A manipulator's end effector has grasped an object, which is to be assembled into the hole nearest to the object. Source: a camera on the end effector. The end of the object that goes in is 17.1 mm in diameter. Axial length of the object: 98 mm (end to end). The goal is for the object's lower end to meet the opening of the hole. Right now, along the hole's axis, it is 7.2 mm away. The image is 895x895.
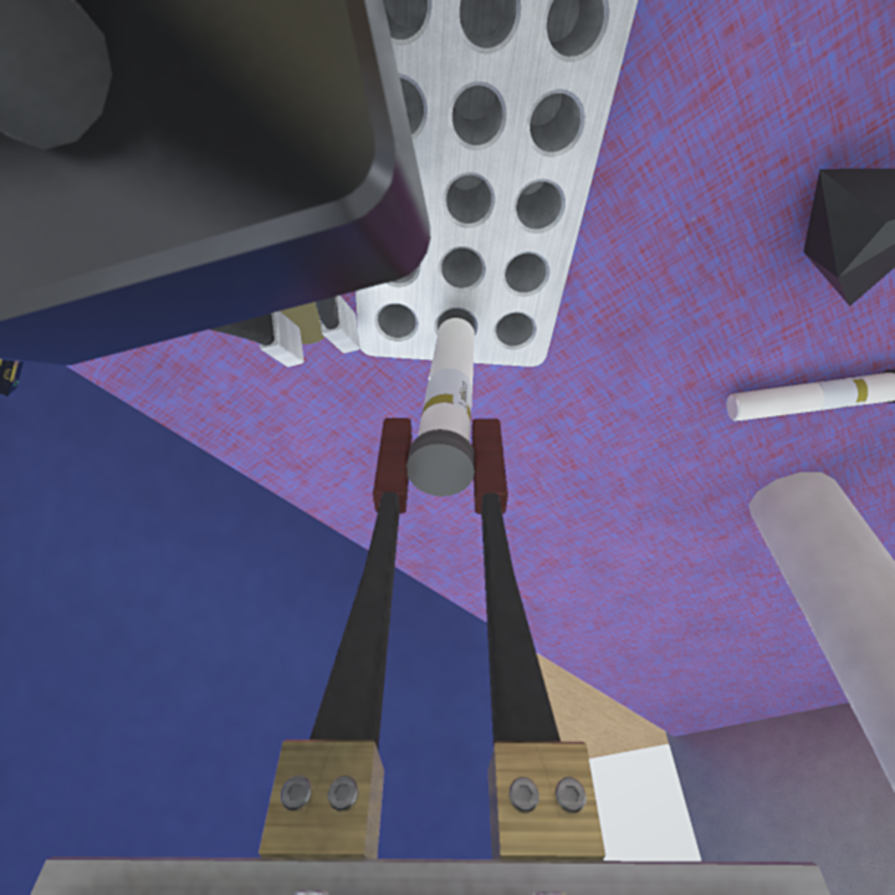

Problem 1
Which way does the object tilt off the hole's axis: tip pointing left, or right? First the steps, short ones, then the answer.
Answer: Tip at [456, 335]
50 mm back along its center line: [449, 390]
If it were straight, that would be at [456, 404]
The difference has a component of 7.1 px left
At about 2.6 px/mm, that's 7.1 / 2.6 = 2.7 mm
Its back end leans asin(2.7 / 50) = 3° that way, so its tip points right
Final answer: Right
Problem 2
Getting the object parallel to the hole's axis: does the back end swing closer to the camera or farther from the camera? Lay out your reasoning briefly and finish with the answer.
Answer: If it were straight, the object would be seen about 32° from end-on
It's seen about 24° from end-on
Its back end leans 32 - 24 = 8° closer to the camera, so its tip points farther from the camera
Final answer: Farther
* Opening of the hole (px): [456, 327]
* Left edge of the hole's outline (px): [436, 327]
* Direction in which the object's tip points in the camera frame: [0.06, -0.60, 0.80]
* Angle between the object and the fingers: 8°
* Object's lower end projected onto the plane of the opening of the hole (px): [455, 326]
